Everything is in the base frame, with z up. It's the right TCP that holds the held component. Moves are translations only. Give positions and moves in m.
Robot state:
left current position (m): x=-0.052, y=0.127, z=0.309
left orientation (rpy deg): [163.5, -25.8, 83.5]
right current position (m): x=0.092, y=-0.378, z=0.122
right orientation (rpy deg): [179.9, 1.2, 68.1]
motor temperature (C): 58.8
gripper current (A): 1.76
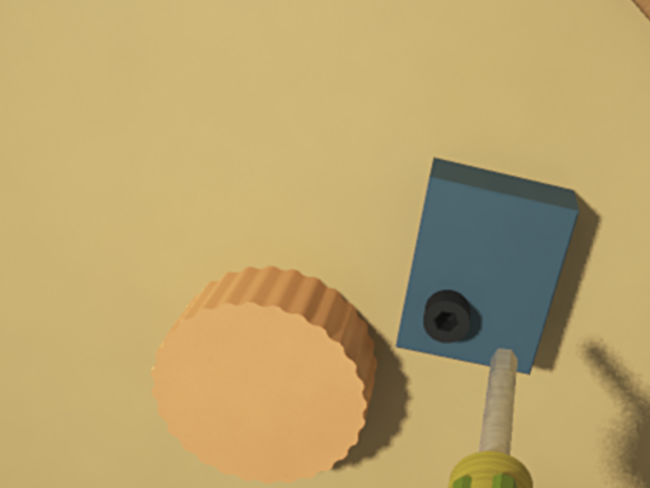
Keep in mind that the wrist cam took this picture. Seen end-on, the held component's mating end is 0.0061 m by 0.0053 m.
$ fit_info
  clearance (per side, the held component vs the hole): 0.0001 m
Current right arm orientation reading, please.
[179.9, 1.2, 68.1]
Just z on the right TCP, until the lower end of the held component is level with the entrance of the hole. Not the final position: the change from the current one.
x=0.000, y=0.000, z=-0.033
